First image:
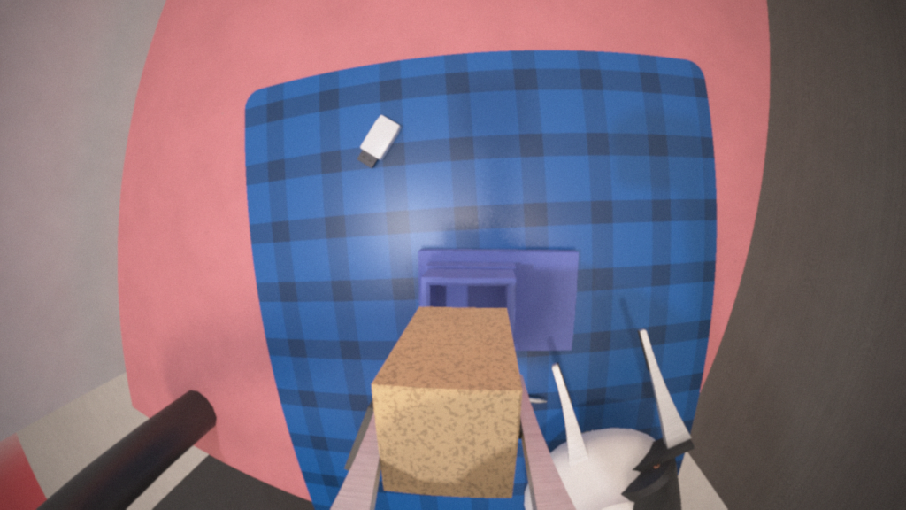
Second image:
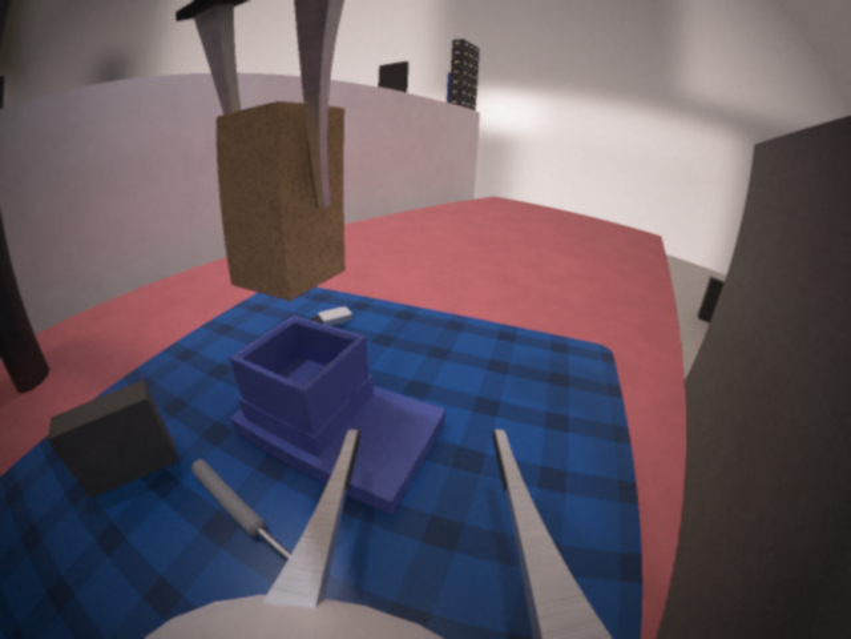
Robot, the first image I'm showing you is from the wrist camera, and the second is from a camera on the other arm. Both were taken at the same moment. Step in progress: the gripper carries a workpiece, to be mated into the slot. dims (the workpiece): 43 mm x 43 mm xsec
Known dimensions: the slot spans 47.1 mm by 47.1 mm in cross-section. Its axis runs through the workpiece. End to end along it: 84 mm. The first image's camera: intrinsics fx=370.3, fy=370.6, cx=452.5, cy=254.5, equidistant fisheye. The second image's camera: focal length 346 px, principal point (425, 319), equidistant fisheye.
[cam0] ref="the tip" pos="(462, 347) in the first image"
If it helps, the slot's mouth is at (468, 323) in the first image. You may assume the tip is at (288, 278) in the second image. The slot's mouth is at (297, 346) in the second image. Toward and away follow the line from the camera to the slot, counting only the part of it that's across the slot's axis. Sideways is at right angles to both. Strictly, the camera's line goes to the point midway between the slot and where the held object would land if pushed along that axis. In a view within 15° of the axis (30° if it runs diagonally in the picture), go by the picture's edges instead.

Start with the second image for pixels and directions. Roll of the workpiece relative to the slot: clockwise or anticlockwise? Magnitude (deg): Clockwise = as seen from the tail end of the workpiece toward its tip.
0°
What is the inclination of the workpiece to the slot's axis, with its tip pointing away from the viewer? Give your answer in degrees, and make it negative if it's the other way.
0
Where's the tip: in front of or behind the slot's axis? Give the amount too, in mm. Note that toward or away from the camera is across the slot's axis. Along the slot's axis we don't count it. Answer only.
1.3 mm behind
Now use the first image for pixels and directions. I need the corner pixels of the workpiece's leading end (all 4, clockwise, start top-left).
(421, 307), (504, 309), (501, 384), (423, 381)
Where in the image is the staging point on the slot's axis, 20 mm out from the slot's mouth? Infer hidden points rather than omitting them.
(466, 335)
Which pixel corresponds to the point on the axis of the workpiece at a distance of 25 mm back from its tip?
(459, 368)
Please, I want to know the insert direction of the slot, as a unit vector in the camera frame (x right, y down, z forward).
[0.09, -0.14, 0.99]
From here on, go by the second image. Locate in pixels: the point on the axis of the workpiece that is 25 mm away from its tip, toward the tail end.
(283, 230)
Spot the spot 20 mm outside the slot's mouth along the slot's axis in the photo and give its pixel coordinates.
(292, 315)
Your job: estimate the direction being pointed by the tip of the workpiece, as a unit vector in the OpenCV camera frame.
[-0.05, 0.88, 0.47]
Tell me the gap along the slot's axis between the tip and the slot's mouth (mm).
40.5
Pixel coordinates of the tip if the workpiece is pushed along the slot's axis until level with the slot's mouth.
(297, 345)
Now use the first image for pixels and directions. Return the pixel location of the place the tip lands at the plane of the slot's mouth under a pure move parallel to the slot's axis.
(466, 322)
